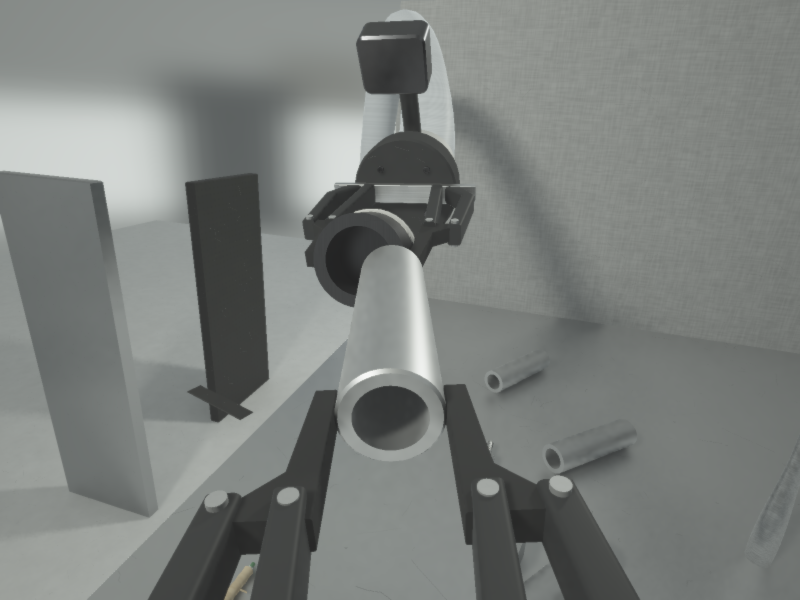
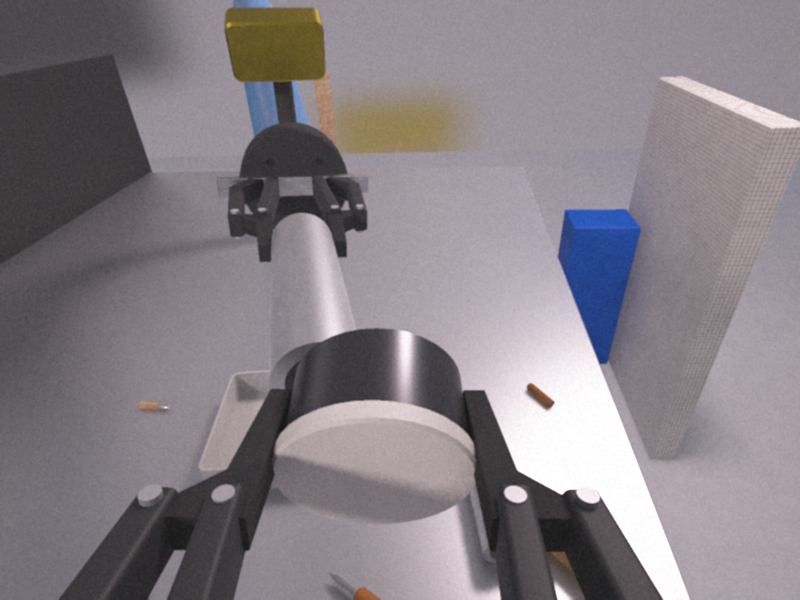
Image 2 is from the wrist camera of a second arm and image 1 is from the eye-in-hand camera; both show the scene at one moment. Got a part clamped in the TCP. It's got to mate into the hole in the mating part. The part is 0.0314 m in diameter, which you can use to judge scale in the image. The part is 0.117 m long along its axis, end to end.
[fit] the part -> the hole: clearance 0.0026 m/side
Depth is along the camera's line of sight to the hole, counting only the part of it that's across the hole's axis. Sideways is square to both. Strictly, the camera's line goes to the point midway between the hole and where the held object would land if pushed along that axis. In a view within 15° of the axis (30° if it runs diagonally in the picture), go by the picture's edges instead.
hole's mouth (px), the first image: (358, 261)
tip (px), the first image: (392, 275)
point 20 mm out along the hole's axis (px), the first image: (346, 266)
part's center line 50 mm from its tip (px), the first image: (391, 316)
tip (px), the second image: (319, 382)
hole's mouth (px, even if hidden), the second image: (378, 386)
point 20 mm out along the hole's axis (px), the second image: (380, 338)
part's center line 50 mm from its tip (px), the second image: (310, 304)
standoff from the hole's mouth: 5.8 mm
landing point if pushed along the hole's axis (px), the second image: (317, 397)
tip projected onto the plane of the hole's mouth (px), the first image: (394, 273)
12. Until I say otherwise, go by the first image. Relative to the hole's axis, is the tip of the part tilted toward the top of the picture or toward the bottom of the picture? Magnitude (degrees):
up, 16 degrees
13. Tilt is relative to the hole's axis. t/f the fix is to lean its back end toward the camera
false
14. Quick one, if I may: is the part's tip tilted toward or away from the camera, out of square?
Away
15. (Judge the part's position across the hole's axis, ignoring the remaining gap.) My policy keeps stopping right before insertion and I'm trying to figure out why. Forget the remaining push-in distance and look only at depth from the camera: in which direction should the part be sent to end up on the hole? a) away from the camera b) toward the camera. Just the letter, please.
a
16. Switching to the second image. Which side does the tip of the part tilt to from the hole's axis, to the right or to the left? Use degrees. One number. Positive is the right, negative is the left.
11
